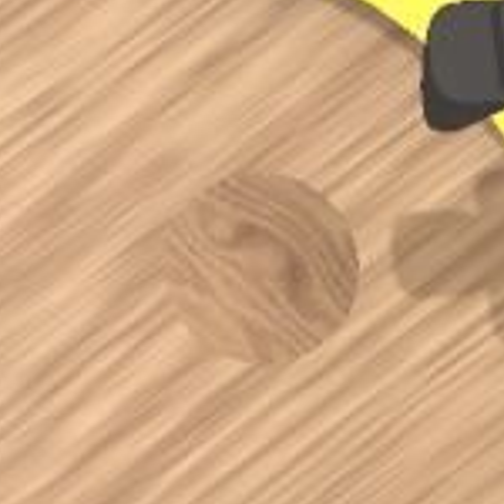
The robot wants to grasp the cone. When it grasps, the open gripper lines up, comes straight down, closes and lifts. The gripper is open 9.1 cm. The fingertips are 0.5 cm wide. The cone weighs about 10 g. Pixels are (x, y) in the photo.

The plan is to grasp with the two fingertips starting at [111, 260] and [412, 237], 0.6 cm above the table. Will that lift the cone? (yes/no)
no
